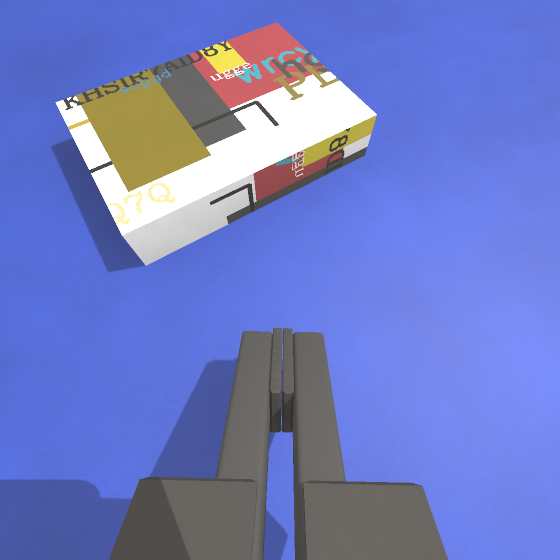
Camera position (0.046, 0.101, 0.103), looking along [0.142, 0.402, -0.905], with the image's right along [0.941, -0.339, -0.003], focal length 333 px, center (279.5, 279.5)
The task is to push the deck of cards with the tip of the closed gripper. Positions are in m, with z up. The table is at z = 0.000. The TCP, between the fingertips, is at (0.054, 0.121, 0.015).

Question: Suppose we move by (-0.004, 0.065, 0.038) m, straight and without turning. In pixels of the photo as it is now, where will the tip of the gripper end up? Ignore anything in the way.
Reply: (174, 61)

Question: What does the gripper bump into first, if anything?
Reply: Nothing
